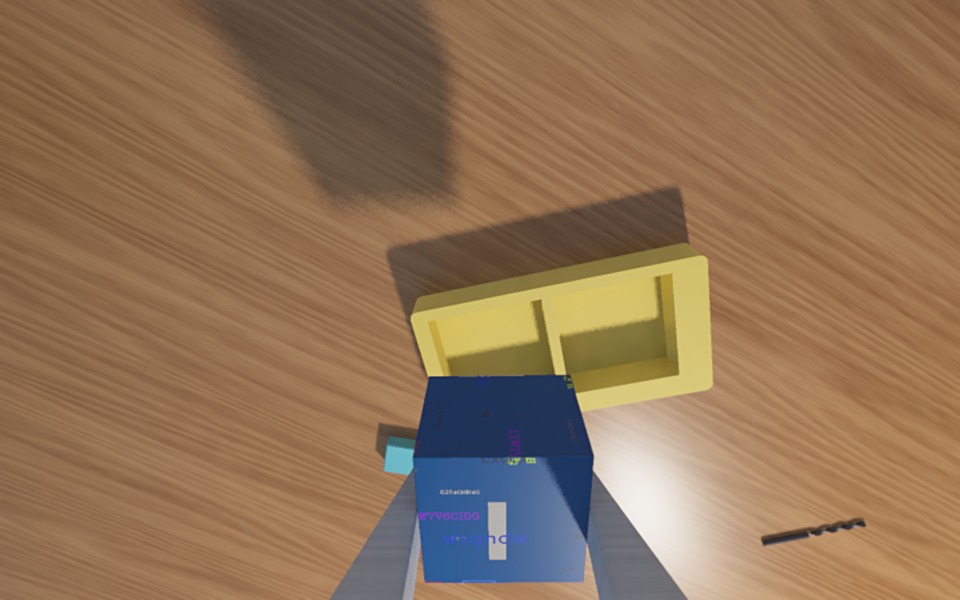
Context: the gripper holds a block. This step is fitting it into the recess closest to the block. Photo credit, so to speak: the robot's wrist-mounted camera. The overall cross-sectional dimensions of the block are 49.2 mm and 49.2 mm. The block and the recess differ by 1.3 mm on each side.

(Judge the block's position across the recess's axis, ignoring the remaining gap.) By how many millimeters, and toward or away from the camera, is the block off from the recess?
1.4 mm away from the camera.
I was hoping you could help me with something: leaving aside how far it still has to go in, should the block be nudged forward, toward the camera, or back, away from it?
forward
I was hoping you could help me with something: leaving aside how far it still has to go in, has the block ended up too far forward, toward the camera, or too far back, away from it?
back
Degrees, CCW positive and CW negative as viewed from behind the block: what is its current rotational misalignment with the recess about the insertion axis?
-11°
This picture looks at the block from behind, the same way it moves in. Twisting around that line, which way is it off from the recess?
Clockwise.
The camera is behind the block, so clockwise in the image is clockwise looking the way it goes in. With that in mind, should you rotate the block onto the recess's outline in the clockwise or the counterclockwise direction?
Rotate it in the counterclockwise direction.
